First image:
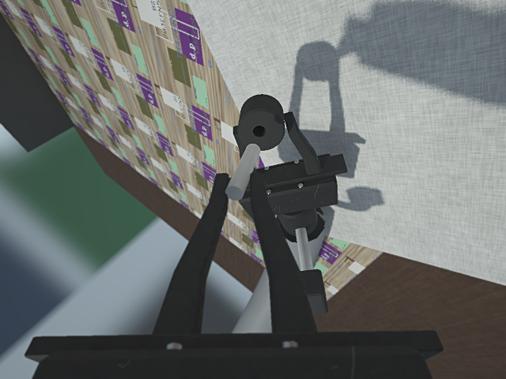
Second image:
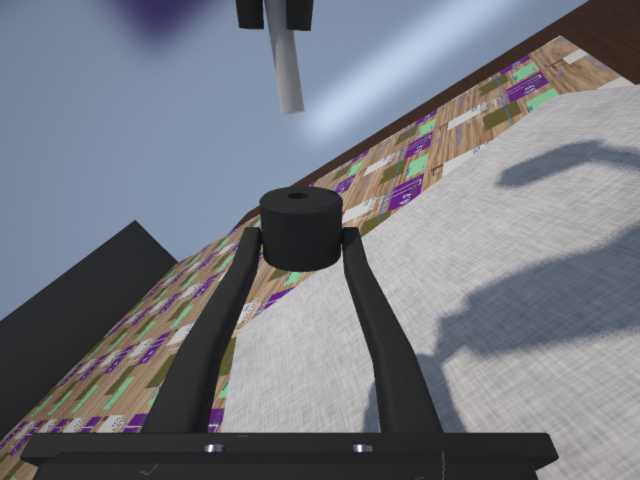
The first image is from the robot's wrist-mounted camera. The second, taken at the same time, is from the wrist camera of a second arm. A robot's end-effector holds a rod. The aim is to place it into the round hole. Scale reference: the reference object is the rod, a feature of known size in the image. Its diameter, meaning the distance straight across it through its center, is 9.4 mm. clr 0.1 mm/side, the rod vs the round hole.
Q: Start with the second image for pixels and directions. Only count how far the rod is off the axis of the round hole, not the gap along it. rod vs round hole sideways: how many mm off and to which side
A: 1.3 mm, left
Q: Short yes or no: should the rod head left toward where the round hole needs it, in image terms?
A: No
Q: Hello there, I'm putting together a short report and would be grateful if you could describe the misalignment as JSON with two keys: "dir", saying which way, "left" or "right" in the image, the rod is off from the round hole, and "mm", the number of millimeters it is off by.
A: {"dir": "left", "mm": 1.3}
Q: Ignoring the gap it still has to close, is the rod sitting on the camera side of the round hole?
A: No
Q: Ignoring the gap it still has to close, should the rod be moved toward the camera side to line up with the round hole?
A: Yes
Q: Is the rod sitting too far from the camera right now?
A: Yes
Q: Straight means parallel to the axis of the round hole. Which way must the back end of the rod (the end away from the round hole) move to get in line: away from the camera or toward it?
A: Toward it
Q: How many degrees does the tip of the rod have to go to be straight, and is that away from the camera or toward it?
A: 7°, away from the camera
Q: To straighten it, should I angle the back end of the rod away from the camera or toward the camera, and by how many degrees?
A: Toward the camera, 7 degrees
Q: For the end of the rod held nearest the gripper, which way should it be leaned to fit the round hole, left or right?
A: right
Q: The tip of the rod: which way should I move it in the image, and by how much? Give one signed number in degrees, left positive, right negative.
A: 8°
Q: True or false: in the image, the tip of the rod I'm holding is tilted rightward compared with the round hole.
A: True
